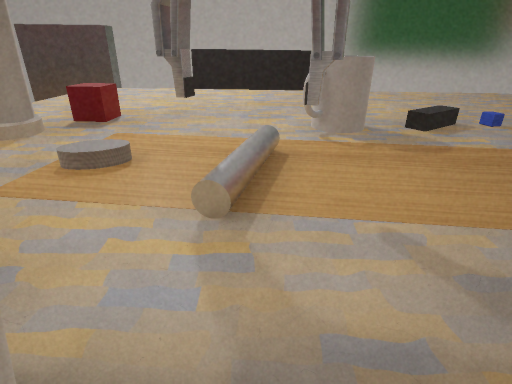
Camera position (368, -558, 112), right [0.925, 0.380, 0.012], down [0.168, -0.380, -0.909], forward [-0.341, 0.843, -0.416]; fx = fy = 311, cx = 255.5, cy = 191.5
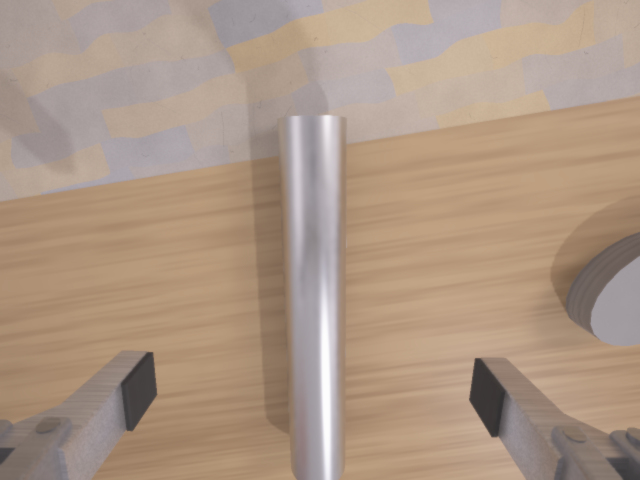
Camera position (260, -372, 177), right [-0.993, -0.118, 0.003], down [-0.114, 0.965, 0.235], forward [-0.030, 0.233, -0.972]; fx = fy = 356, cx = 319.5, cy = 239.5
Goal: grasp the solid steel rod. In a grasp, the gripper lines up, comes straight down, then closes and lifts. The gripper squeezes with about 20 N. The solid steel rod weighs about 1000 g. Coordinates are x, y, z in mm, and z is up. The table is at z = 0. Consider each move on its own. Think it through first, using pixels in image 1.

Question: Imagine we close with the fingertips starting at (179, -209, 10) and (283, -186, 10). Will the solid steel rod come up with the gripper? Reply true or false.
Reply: Open fingertips: (222, 136) and (305, 141)
Their height above the table: 10 mm
Way in: clear.
Between the pads: nothing. They close 2 mm to the side of it.
Answer: false

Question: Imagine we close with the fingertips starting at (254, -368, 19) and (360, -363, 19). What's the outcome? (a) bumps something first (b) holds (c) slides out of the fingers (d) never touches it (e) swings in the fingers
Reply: Open fingertips: (210, 182) and (354, 205)
Their height above the table: 19 mm
Way in: a finger hits the solid steel rod at (213, 169).
Answer: a

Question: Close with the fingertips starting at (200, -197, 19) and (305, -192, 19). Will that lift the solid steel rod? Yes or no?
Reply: Open fingertips: (240, 129) and (323, 137)
Their height above the table: 19 mm
Way in: clear.
Between the pads: nothing. They close 3 mm to the side of it.
Answer: No

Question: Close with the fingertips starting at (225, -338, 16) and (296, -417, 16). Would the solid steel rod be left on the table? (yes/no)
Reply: Open fingertips: (198, 169) and (230, 228)
Their height above the table: 16 mm
Way in: clear.
The fingers overlap it by 14 mm from their tips.
They meet a corner or a slope.
That's too steep for friction to hold.
Answer: yes

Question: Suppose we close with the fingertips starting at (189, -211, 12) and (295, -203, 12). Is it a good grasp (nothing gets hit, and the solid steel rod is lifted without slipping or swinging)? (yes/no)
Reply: Open fingertips: (228, 135) and (311, 143)
Their height above the table: 12 mm
Way in: clear.
The fingers overlap it by 18 mm from their tips.
Width at the pads: 30 mm
Once gripped, the pads press on it head-on.
Weight: about 1000 g
Center of mass: (246, 160), 88 mm horizontally from the middle of where it's gripped
That's more twist than the pads can resist.
Answer: no

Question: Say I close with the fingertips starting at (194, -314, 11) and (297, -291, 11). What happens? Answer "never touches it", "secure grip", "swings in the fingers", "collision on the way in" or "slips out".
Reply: Open fingertips: (184, 161) and (292, 169)
Their height above the table: 11 mm
Way in: clear.
The fingers overlap it by 19 mm from their tips.
Width at the pads: 31 mm
Once gripped, the pads press on it about 5° from head-on.
Weight: about 1000 g
Center of mass: (246, 160), 4 mm horizontally from the middle of where it's gripped
The pads can hold that.
Answer: secure grip

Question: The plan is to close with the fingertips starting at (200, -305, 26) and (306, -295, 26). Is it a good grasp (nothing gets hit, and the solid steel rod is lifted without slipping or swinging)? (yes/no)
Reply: Open fingertips: (194, 145) and (301, 156)
Their height above the table: 26 mm
Way in: clear.
The fingers overlap it by 4 mm from their tips.
They meet a corner or a slope.
That's too steep for friction to hold.
Answer: no
